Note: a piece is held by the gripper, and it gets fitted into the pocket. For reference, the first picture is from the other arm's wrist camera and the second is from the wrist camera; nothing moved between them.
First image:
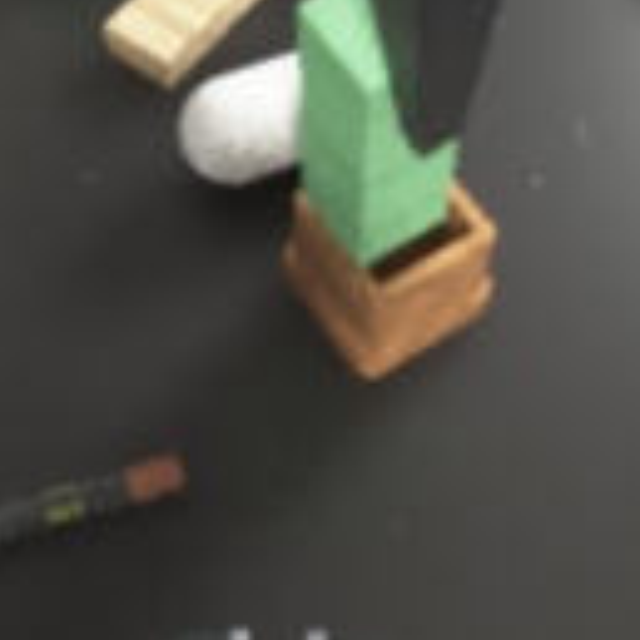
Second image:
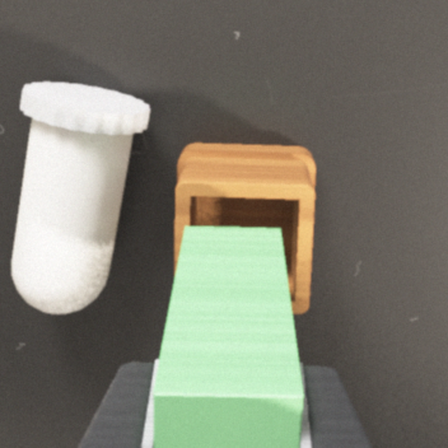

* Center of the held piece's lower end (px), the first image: (373, 206)
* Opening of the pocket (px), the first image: (394, 215)
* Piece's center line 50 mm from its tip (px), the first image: (381, 81)
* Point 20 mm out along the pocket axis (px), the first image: (400, 167)
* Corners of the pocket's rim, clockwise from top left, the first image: (311, 199), (408, 146), (477, 230), (379, 287)
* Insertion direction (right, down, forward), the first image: [-0.02, 0.51, 0.86]
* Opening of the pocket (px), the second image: (243, 249)
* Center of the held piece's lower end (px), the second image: (231, 270)
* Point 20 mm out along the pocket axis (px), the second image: (241, 281)
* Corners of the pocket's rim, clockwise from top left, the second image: (190, 195), (300, 199), (295, 301), (188, 297)
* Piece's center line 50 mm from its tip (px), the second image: (228, 385)
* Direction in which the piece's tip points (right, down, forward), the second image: [-0.01, -0.27, 0.96]
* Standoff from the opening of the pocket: 3.8 mm
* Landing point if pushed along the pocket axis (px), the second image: (232, 264)
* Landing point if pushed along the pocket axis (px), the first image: (372, 214)

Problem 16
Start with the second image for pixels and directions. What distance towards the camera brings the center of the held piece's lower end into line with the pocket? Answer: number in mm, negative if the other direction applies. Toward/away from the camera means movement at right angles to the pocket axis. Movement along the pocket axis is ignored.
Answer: 4.3

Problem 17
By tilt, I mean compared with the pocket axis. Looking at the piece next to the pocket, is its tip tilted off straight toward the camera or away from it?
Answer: Its tip is tilted off toward the camera.

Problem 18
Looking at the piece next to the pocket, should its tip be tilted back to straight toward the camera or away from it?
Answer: Its tip should be tilted back away from the camera.

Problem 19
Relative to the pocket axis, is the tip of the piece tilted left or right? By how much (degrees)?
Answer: Left, 1.4°

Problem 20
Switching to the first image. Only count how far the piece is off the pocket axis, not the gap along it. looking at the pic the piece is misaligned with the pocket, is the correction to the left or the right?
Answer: to the right

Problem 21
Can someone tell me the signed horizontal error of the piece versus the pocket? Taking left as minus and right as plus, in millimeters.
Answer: -5.0 mm

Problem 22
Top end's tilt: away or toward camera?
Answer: toward
